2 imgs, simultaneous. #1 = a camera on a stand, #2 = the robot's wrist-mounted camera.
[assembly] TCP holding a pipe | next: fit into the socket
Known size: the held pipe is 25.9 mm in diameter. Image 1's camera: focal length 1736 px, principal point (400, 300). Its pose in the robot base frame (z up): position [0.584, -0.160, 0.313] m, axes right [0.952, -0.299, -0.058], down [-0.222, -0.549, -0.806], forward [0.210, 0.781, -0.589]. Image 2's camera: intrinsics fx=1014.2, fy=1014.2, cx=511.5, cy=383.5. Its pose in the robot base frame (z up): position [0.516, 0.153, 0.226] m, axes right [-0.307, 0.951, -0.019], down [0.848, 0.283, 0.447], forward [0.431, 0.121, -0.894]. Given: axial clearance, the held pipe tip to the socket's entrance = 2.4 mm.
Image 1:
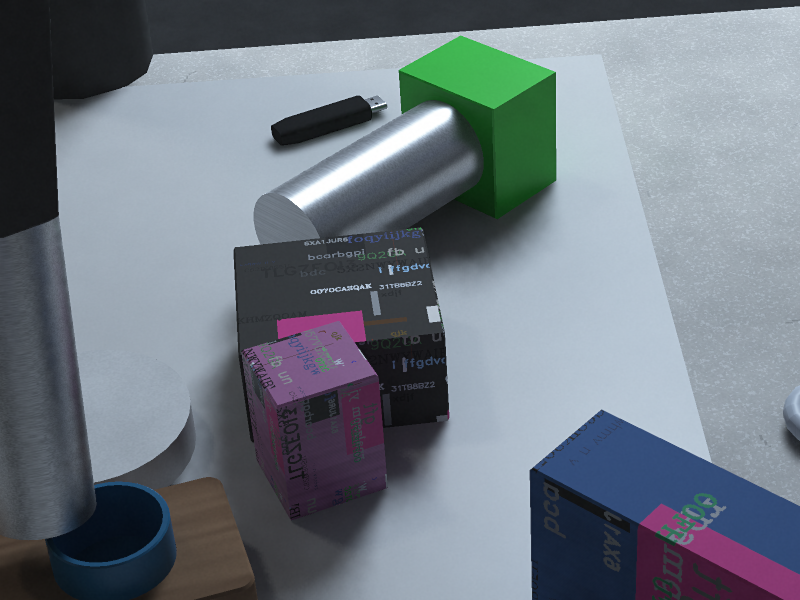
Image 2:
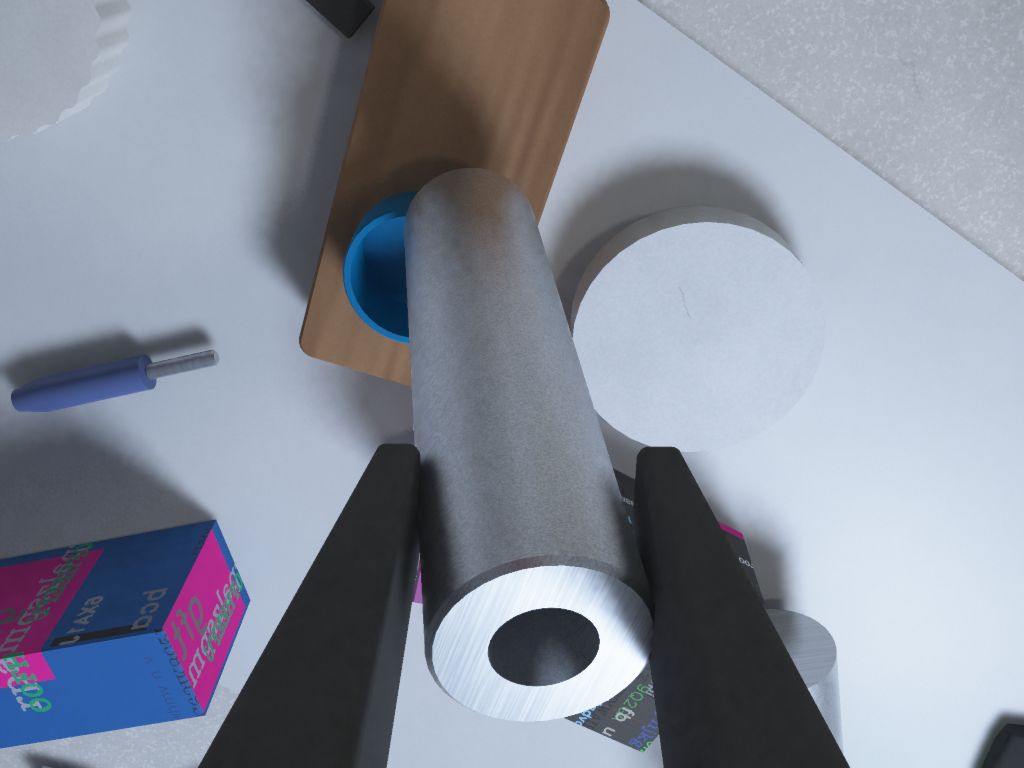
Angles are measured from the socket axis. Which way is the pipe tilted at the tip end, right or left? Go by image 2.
Left
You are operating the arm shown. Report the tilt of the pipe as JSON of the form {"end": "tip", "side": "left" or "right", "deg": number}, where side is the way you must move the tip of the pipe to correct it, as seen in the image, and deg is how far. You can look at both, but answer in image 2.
{"end": "tip", "side": "right", "deg": 9}
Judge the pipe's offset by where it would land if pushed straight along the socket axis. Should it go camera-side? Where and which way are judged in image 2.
No.
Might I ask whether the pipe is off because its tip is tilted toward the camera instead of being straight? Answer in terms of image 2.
Yes
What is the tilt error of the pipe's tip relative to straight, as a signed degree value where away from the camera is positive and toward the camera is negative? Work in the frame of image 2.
-5°
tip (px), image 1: (41, 509)
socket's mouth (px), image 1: (107, 522)
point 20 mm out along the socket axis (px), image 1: (93, 459)
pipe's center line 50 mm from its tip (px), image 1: (14, 322)
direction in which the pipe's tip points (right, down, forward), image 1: [0.03, 0.90, 0.44]
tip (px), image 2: (470, 230)
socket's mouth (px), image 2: (415, 278)
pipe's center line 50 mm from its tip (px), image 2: (494, 365)
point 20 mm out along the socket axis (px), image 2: (403, 316)
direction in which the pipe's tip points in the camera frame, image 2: [-0.11, -0.55, 0.83]
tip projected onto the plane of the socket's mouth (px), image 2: (470, 226)
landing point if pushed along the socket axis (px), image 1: (43, 516)
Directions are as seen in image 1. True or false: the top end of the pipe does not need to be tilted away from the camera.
True
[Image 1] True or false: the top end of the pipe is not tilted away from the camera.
False
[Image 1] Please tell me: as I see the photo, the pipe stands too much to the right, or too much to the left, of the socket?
Too much to the left
